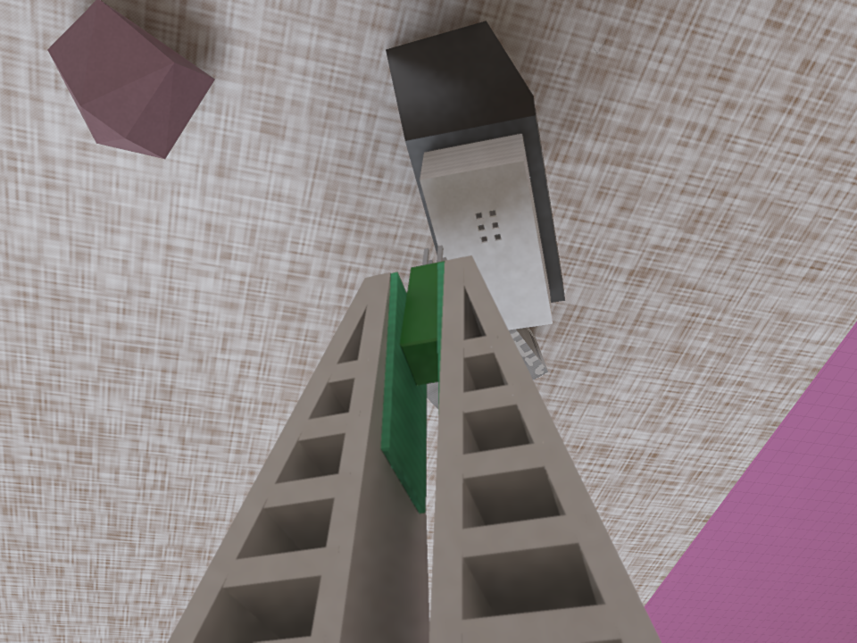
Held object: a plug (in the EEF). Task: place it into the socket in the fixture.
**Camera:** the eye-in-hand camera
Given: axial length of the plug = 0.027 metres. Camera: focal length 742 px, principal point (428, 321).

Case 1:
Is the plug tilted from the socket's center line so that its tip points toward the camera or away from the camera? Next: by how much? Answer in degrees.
0 deg
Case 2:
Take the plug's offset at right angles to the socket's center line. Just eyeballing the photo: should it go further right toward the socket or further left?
It should go further right.
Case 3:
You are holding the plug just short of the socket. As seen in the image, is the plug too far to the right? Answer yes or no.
No
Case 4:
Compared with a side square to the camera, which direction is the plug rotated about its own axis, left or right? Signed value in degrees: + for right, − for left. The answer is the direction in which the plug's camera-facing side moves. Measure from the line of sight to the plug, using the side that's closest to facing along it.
-20
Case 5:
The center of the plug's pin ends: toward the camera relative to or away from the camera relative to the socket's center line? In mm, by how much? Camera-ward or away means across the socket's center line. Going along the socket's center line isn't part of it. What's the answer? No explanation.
away, 2.8 mm
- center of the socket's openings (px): (488, 226)
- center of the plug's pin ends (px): (437, 260)
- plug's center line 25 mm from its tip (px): (428, 355)
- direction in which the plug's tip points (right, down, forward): [0.07, -0.63, 0.77]
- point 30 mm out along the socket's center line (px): (487, 333)
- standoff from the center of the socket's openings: 7.5 mm
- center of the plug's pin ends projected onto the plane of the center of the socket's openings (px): (440, 237)
